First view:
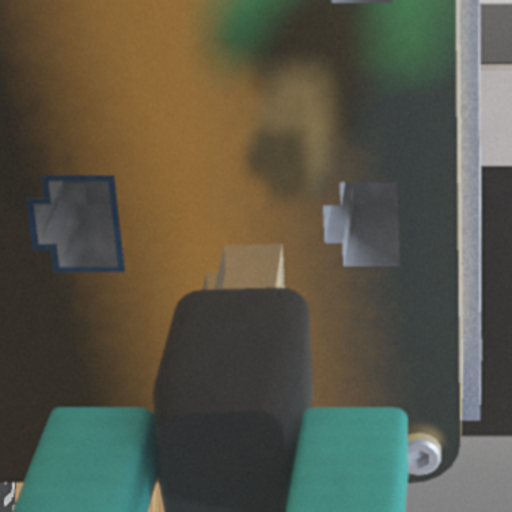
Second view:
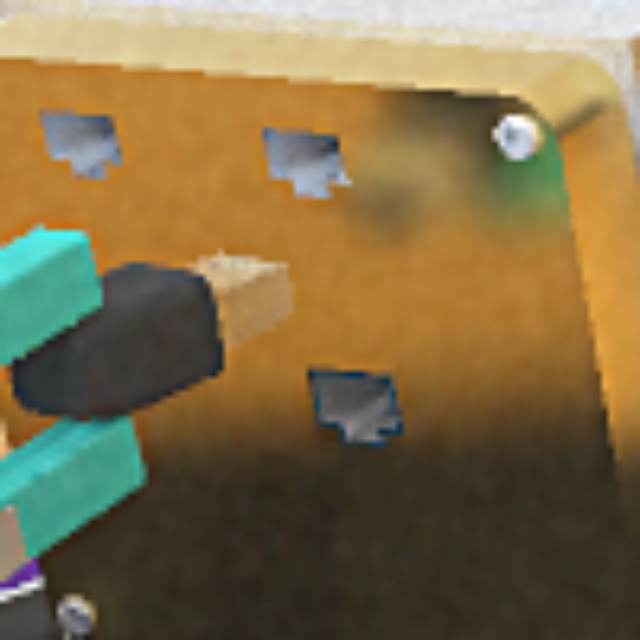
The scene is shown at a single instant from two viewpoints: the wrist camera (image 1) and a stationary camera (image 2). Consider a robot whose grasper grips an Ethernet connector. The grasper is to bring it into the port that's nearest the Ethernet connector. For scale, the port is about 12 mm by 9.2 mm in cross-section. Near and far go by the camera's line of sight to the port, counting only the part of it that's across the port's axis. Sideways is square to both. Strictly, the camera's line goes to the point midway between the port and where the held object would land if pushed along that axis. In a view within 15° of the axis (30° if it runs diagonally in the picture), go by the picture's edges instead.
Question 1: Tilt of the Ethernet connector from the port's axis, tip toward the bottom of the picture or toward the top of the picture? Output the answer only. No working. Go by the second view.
Down

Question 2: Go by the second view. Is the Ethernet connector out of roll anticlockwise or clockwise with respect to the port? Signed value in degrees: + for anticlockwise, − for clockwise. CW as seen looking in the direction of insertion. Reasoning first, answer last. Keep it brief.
Across its tip, its midline runs from [253, 250] to [264, 314]
Matched to the port, that would run from [253, 250] to [264, 314]
So it's rolled about 0°
=> 0

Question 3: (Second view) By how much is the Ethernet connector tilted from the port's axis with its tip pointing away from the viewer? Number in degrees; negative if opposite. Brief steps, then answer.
If it were straight, the Ethernet connector would be seen about 43° from end-on
It's seen about 48° from end-on
Its rear end leans 48 - 43 = 5° away from the viewer, so its tip points toward the viewer
=> -5

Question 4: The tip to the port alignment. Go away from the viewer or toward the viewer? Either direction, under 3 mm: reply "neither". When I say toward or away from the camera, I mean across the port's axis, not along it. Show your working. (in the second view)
The second view: tip at [258, 282], port at [304, 156]
The first view: tip at [255, 289], port at [370, 224]
Let g be the gap along the axis, d the offset away from the second view's camera, and s the offset downward in the second view
s ≈ 10.6 mm
In the second view it looks 14.0 mm out along the axis: 0.67 g + 0.74 d - 0.01 s = 14.0
In the first view it looks 9.0 mm out along the axis: 0.53 g - 0.67 d + 0.52 s = 9.0
Solving: g = 14.3 mm, d = 6.1 mm
=> Toward
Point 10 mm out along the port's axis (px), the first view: [364, 269]
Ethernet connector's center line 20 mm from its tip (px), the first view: [240, 376]
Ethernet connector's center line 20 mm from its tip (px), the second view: [149, 329]
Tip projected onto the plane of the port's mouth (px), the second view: [321, 242]
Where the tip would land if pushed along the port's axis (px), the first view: [271, 224]

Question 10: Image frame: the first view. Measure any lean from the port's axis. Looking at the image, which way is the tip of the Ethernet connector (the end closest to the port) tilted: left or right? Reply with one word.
left

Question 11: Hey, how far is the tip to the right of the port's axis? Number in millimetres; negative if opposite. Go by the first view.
-12.0

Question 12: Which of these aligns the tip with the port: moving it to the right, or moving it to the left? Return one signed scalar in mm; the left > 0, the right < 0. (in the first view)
-12.0
